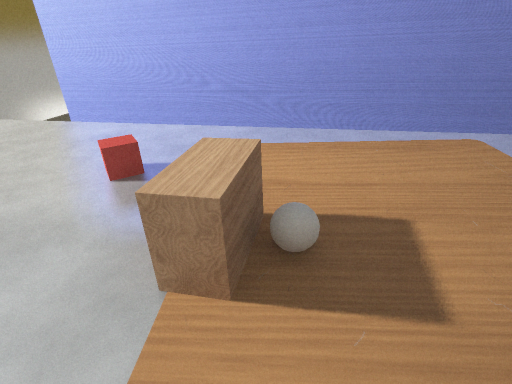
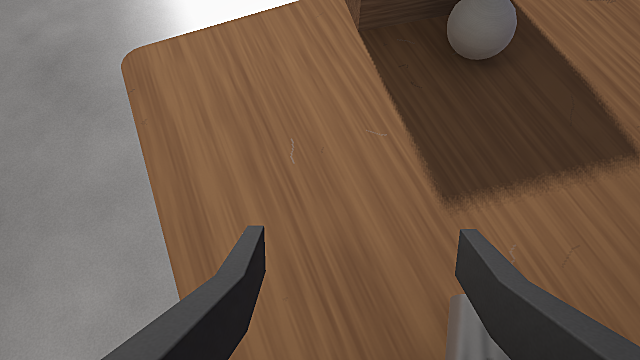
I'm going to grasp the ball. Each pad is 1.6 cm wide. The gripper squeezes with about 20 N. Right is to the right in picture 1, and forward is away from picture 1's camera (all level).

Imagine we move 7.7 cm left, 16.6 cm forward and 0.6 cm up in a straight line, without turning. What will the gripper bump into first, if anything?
Nothing
